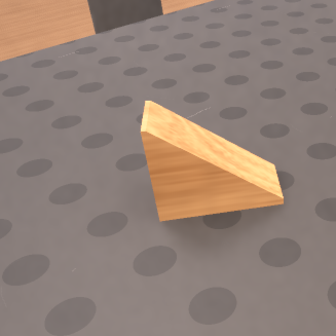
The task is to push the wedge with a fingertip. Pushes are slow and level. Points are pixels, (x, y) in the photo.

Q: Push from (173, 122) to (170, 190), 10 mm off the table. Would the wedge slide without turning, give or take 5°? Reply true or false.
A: false
